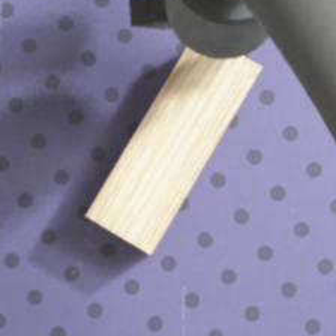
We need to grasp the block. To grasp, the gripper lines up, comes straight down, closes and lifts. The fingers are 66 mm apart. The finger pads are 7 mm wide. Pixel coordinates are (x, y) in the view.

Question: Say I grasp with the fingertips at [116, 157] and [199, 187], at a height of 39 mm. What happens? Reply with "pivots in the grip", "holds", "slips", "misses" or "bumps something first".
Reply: holds
